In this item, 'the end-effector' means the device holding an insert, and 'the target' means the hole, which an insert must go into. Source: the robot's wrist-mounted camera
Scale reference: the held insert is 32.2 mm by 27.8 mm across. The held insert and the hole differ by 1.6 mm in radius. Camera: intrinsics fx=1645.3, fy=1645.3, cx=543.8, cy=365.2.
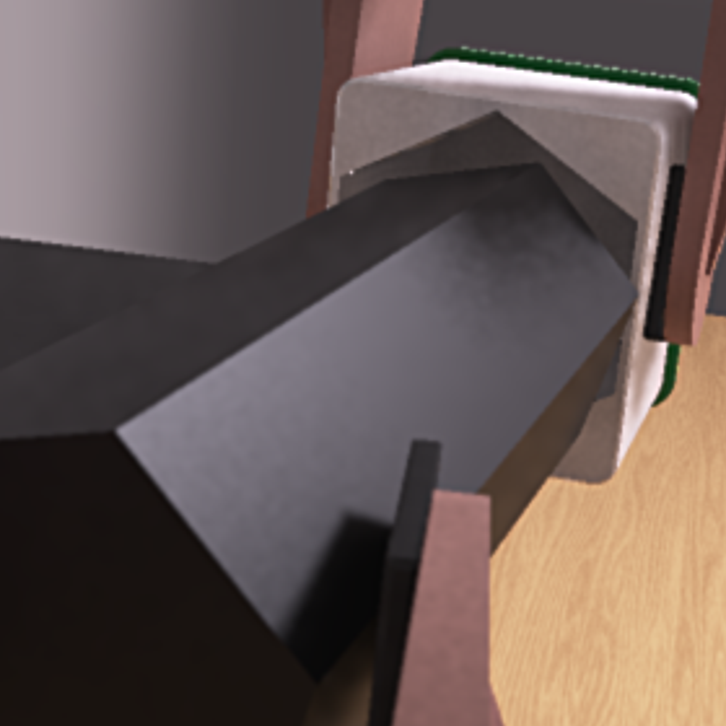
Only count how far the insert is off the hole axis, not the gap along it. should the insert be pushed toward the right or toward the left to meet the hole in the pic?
toward the left
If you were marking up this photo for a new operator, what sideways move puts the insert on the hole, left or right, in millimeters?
Left, 1 mm
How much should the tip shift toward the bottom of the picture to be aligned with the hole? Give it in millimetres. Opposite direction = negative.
-2
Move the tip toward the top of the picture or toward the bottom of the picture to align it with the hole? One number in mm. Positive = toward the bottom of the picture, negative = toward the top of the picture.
-2
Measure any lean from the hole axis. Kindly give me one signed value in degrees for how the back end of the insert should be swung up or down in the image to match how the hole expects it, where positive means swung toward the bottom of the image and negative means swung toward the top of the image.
-3°
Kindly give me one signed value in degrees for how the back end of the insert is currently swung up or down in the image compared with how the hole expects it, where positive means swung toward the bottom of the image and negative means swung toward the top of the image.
+3°
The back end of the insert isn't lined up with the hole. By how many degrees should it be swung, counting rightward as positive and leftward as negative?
+3°
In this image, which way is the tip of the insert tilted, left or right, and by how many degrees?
Right, 3 degrees
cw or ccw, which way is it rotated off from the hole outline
cw
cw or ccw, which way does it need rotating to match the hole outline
ccw
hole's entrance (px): [477, 285]
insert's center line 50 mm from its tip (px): [291, 472]
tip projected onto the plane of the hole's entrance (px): [490, 301]
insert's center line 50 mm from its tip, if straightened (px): [323, 441]
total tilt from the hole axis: 4 degrees
